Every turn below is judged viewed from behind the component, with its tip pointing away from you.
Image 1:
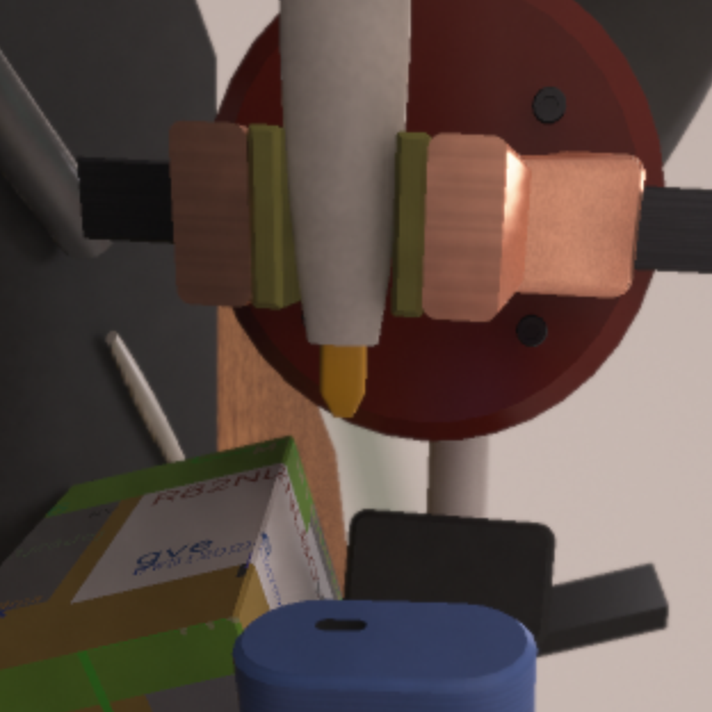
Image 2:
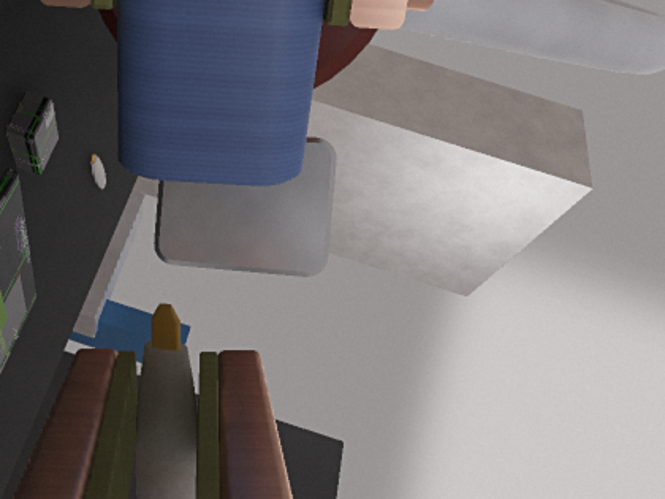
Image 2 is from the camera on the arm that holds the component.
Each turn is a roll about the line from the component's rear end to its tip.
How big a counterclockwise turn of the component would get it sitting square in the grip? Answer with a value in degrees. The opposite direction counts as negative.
-12
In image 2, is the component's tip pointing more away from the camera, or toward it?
Toward
